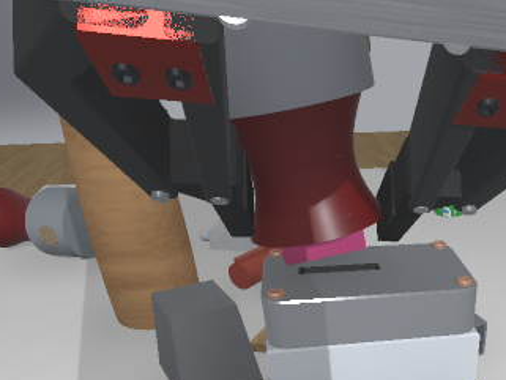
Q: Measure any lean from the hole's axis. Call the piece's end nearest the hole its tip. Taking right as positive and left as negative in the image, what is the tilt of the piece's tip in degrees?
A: 9°

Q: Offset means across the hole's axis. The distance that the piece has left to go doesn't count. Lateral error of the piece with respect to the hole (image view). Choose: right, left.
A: Left

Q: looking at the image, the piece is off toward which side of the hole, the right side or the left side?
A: the left side

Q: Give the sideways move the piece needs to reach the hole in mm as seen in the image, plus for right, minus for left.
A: +4.7 mm
